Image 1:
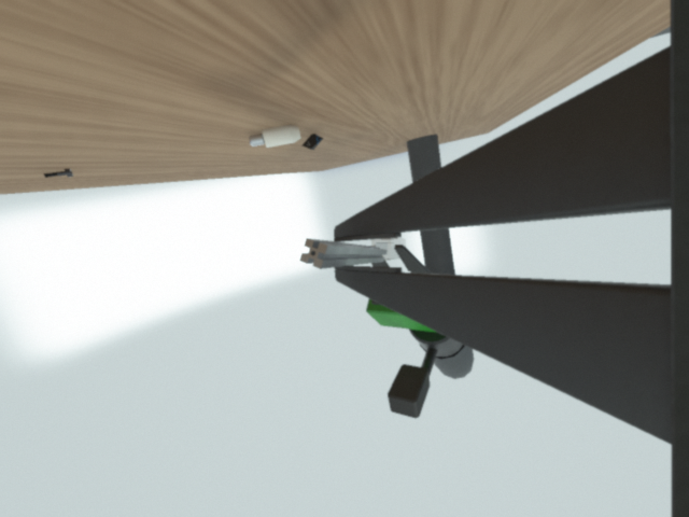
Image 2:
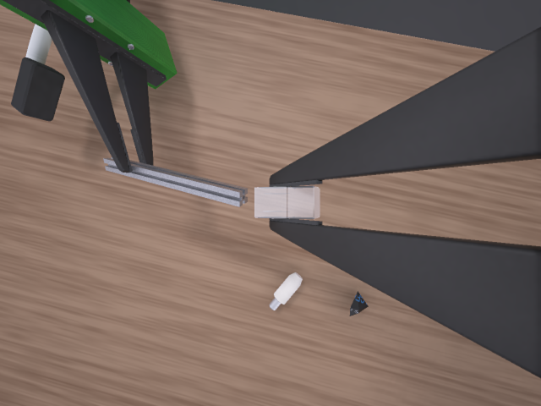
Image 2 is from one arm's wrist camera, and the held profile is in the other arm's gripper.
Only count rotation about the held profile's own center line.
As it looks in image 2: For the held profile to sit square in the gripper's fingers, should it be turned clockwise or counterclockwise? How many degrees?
Clockwise, 20°

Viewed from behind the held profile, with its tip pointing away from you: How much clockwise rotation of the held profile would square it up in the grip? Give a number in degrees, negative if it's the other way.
-20

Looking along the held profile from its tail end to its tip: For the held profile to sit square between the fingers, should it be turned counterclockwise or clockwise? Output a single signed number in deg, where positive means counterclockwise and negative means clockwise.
20
